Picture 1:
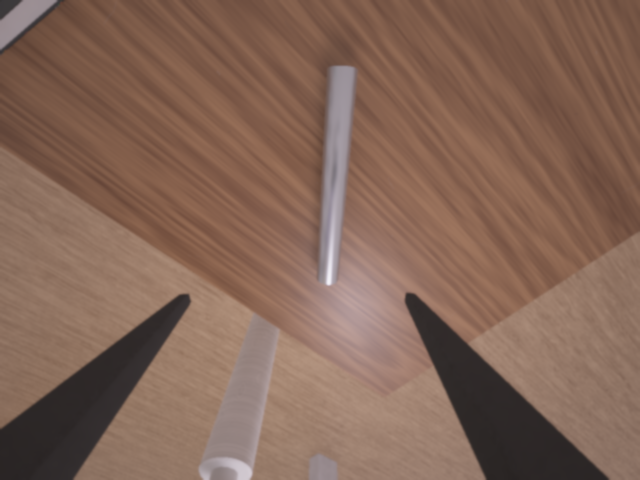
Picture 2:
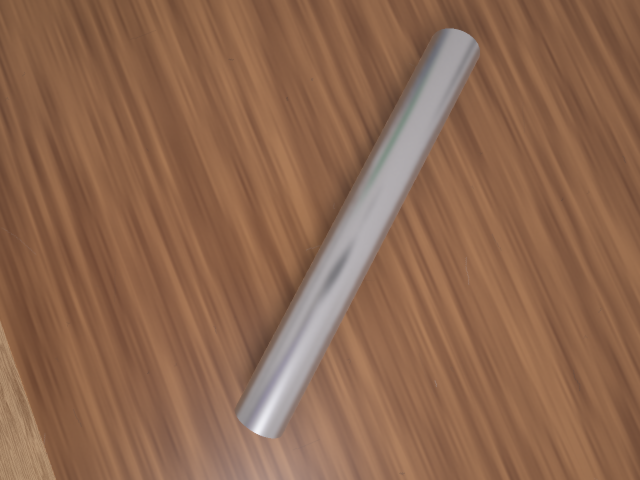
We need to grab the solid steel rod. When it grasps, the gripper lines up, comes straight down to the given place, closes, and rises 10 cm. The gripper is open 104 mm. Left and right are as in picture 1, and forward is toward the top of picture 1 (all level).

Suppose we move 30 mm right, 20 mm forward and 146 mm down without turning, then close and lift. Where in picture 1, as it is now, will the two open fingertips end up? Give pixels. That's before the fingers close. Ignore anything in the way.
(285, 189) and (391, 189)

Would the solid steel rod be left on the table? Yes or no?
No

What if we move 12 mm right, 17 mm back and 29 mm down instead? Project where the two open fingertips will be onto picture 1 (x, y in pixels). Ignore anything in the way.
(237, 291) and (405, 290)

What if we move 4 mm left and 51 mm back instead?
(201, 371) and (384, 370)
